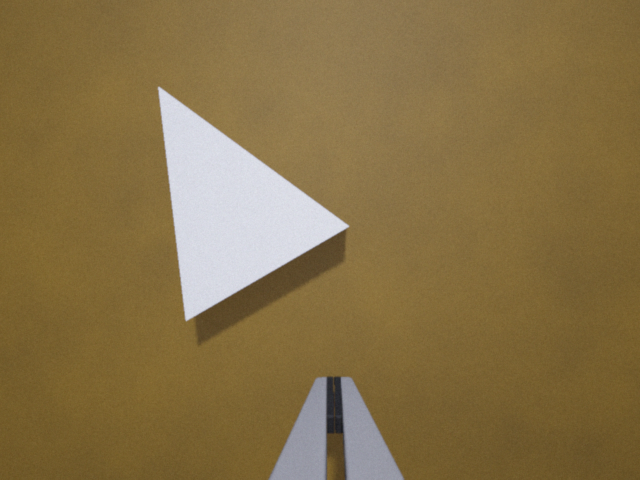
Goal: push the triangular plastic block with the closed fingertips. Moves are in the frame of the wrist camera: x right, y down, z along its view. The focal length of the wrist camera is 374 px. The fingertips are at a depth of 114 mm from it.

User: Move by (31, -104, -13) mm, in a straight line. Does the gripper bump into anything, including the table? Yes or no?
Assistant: No
